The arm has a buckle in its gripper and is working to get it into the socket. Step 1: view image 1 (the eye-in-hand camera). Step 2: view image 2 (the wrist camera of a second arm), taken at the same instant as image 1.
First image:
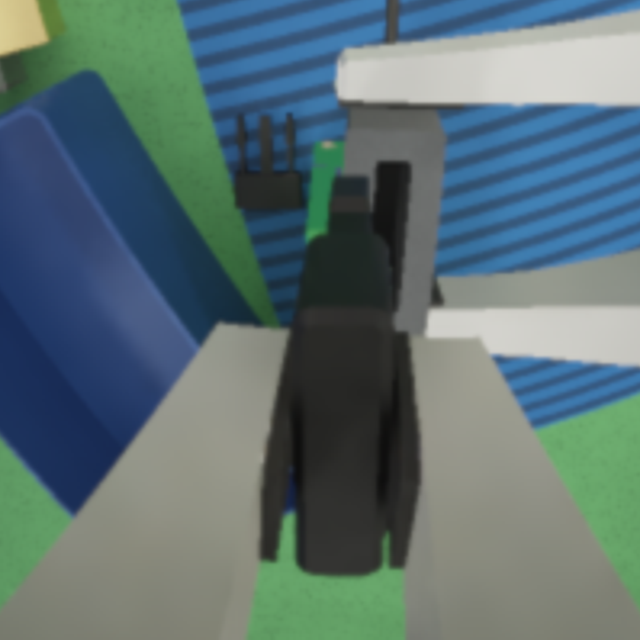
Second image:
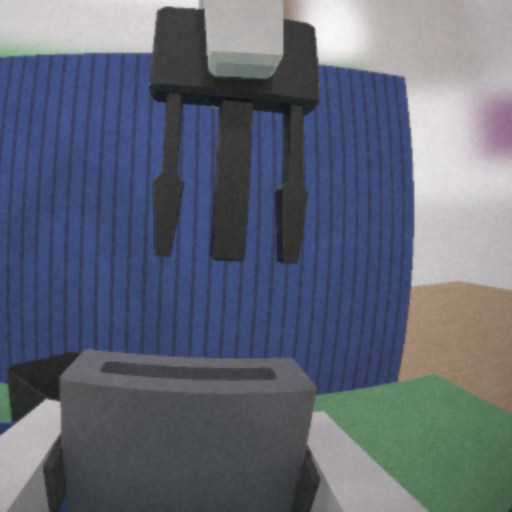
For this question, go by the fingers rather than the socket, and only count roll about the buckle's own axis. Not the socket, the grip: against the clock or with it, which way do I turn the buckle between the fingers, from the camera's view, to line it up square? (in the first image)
with

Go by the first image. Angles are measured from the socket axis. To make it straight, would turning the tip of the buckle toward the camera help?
Yes

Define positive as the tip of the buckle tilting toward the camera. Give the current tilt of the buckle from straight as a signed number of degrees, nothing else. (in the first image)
-2.2

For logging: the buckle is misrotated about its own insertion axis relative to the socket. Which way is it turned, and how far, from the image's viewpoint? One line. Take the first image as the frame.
counterclockwise 3.2 degrees

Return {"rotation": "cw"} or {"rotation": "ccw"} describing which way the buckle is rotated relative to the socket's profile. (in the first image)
{"rotation": "ccw"}

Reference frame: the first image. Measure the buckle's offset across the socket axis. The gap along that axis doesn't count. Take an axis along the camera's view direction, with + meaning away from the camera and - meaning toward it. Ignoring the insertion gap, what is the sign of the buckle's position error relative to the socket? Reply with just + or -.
-

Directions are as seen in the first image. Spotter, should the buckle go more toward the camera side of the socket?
No
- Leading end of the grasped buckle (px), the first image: [350, 258]
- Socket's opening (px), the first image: [388, 240]
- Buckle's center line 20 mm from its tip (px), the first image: [347, 328]
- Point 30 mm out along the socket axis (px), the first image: [394, 338]
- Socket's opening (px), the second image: [188, 372]
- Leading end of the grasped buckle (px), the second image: [226, 260]
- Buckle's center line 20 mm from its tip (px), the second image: [233, 144]
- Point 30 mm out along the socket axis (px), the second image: [197, 185]
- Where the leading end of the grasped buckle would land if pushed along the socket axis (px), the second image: [220, 361]
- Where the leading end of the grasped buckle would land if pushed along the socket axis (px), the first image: [352, 208]

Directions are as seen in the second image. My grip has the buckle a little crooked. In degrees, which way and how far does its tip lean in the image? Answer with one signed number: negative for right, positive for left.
2.2°

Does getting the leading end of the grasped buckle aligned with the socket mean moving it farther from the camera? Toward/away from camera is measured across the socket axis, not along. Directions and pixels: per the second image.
No

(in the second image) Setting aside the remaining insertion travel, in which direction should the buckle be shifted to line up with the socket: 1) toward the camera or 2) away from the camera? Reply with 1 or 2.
1

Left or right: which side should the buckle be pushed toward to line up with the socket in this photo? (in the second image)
left

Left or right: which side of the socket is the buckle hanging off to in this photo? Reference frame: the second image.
right
